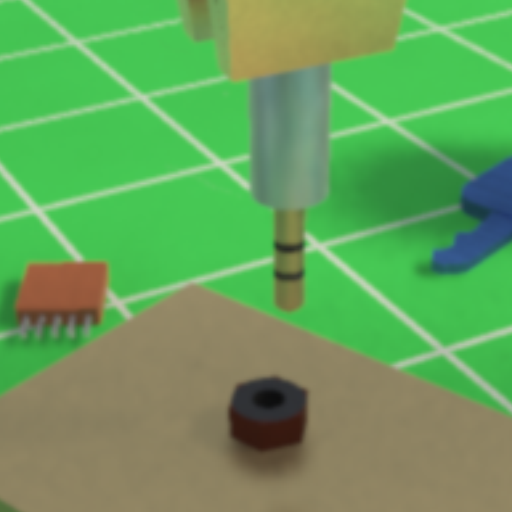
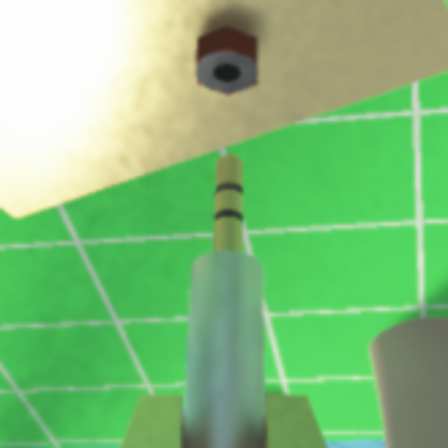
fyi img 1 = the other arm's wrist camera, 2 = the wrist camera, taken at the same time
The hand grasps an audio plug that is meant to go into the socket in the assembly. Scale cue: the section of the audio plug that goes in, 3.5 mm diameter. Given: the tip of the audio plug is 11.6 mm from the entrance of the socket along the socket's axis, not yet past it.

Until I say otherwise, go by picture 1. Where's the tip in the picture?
(288, 306)
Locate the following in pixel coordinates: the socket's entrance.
(268, 399)
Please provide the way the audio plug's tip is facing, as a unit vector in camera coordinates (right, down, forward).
[0.04, 0.77, 0.63]
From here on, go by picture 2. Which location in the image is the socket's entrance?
(227, 72)
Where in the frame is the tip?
(230, 159)
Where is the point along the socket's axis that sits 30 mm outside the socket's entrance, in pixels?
(220, 297)
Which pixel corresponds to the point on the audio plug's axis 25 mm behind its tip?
(225, 375)
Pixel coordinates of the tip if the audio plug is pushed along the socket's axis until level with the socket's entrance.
(231, 85)
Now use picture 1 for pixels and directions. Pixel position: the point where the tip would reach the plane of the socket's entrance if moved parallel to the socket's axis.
(288, 391)
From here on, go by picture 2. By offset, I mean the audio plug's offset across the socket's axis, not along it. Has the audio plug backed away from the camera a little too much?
Yes
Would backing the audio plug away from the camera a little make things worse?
Yes
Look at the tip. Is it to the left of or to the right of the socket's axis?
Right
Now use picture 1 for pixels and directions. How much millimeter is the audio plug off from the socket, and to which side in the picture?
2.3 mm to the right
